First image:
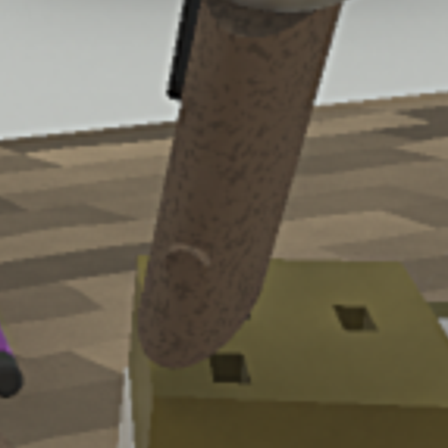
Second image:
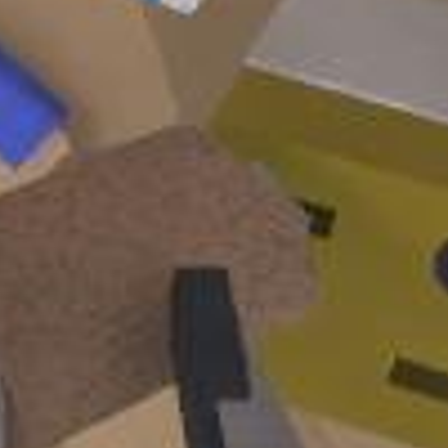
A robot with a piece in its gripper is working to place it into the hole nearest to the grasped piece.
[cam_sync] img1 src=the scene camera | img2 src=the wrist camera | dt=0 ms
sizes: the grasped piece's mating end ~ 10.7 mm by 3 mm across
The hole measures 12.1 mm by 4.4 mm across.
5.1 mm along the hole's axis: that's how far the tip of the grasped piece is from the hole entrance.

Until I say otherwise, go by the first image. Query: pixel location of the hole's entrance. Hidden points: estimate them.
(229, 367)

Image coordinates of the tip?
(193, 326)

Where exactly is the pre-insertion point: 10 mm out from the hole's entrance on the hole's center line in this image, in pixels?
(237, 288)

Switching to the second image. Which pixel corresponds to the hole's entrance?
(287, 211)

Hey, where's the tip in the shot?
(282, 197)

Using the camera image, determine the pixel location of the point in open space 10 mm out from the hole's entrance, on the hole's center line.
(267, 249)

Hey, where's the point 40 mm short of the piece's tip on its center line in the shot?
(29, 313)

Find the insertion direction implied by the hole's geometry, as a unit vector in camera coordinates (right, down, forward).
[0.44, -0.50, 0.75]

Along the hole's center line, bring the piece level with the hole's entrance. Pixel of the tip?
(292, 178)

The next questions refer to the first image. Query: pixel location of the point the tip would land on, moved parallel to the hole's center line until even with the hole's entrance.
(189, 367)

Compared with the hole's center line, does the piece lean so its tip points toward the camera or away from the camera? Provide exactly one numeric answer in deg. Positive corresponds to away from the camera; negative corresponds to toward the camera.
28

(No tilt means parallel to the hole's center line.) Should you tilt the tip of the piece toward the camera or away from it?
toward

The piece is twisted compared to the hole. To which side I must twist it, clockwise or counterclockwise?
Counterclockwise

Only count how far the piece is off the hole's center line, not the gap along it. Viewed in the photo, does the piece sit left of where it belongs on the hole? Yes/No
Yes

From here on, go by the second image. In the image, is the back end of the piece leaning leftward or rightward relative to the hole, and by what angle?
Leftward, 27°

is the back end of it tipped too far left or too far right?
left
